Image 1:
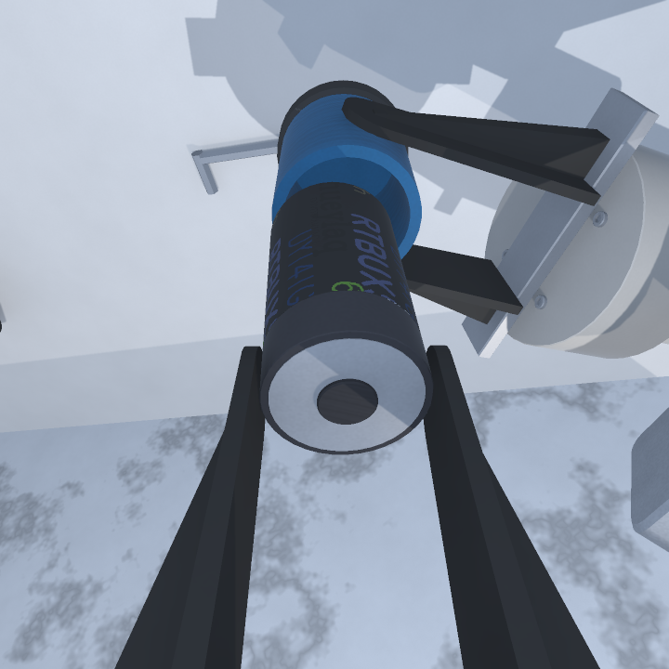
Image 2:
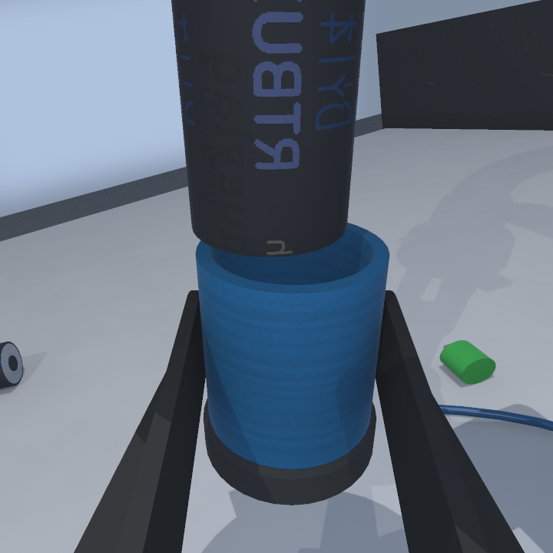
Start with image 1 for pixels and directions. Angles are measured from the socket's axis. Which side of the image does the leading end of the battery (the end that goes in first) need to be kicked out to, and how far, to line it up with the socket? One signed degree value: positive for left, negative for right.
-2°
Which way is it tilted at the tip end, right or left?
left
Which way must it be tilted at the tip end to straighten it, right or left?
right
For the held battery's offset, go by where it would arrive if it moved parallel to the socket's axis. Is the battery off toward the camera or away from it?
away
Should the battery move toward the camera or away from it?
toward
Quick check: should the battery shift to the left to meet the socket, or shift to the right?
It should shift to the right.
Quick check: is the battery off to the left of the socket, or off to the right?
It's off to the left.
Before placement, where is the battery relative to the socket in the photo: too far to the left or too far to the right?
It's too far to the left.
